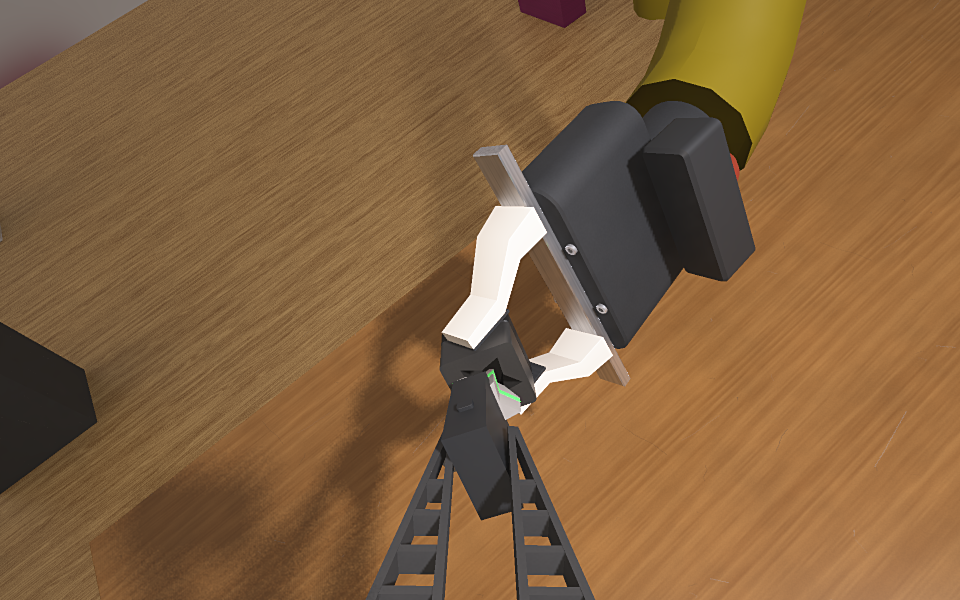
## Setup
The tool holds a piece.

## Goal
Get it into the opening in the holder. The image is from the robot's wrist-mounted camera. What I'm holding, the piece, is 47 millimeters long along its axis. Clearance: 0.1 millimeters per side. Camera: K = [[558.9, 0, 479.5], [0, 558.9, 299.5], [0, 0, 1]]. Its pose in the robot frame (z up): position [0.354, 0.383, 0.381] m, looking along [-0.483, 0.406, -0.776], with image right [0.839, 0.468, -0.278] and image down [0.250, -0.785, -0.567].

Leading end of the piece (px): (483, 386)
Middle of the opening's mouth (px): (489, 384)
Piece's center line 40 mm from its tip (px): (483, 458)
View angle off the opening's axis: 38 degrees
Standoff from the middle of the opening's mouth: 9.5 mm
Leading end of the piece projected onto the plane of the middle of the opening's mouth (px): (482, 370)
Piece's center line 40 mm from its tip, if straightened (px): (487, 469)
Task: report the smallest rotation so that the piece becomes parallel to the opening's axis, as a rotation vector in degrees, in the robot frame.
[5, 4, 0]
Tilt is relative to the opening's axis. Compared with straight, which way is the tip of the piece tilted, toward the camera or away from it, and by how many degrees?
Away from the camera, 6°
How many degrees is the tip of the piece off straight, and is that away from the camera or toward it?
6°, away from the camera
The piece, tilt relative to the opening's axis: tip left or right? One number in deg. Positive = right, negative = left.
+1
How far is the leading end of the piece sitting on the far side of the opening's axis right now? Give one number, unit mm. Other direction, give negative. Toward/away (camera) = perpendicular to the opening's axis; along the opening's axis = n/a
-6.5
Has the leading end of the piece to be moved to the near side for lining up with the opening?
No
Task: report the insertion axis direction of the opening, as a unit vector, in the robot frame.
[-0.56, 0.72, -0.40]
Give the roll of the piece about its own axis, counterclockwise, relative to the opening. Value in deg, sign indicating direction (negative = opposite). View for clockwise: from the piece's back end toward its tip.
-1
